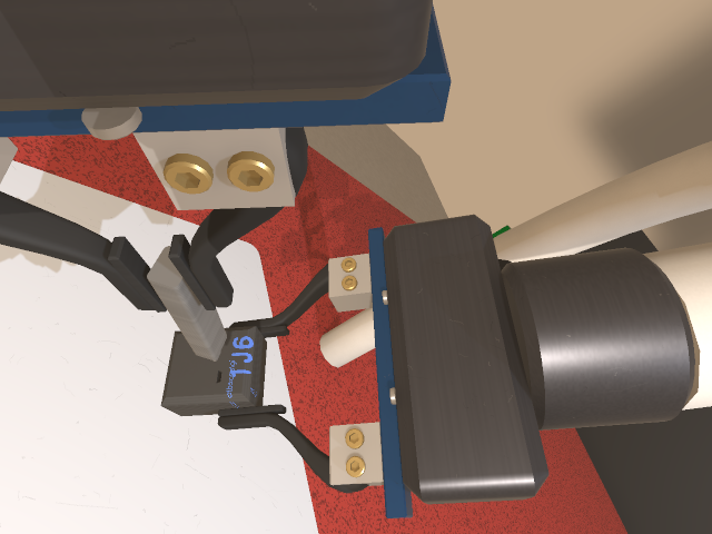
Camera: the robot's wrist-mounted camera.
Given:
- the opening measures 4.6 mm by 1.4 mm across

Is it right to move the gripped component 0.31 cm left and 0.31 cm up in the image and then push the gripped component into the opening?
Not yet. That move goes the wrong way. Swing the gripped component's rear end 10° left, pivoting on its tip. Turn it 18° counterclockwise, as seen from its rear end. Move the gripped component 0.31 cm left and 0.31 cm down in the image. Then slide it straight in.
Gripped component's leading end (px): (217, 356)
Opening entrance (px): (219, 376)
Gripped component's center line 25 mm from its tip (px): (202, 326)
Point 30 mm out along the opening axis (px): (183, 346)
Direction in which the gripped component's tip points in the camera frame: [-0.10, 0.51, 0.86]
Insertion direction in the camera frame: [0.07, 0.50, 0.86]
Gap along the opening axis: 1.19 cm
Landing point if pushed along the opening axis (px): (229, 367)
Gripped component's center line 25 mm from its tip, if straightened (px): (186, 326)
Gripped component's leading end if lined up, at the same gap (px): (206, 366)
